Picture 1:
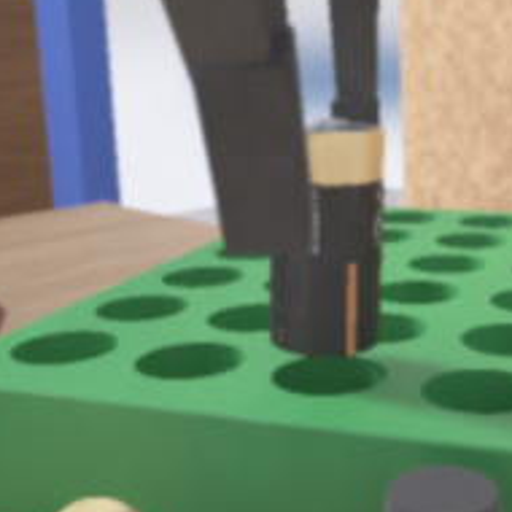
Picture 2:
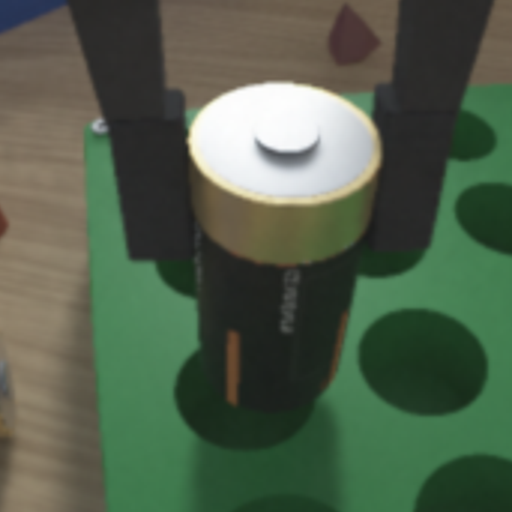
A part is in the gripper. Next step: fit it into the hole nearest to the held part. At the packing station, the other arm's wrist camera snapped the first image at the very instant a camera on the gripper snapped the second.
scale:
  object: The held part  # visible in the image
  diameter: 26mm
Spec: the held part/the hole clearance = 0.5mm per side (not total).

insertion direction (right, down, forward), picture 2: [0.02, 0.71, 0.71]
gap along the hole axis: 7 mm
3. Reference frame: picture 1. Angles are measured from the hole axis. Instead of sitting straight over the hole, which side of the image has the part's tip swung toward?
Left
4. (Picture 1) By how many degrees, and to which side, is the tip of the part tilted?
2.4° to the left
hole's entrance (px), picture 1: (328, 374)
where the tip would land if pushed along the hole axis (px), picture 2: (268, 373)
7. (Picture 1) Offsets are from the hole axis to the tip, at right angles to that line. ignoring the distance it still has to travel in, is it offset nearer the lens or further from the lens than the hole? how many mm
further from the lens, 6 mm
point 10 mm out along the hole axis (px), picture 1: (327, 333)
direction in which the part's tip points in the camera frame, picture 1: [-0.02, 0.97, 0.23]
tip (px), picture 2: (269, 353)
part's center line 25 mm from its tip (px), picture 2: (276, 262)
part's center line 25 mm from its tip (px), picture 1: (326, 235)
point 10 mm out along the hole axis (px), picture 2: (245, 357)
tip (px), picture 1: (325, 339)
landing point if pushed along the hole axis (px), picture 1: (325, 365)
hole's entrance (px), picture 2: (245, 389)
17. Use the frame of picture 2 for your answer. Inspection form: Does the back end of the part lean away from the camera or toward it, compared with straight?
The back end leans 2.2° toward the camera.
